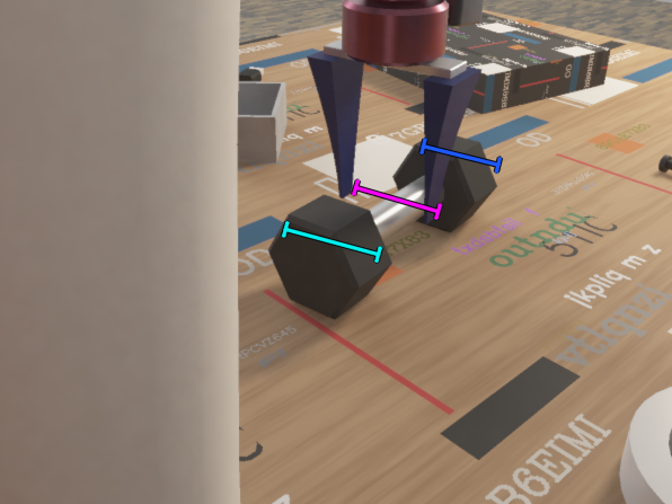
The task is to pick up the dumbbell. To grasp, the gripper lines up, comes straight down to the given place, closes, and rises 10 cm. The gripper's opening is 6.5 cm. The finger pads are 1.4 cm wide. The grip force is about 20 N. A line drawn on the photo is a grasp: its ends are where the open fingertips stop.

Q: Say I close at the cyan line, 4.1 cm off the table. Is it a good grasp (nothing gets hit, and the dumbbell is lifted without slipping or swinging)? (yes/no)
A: no
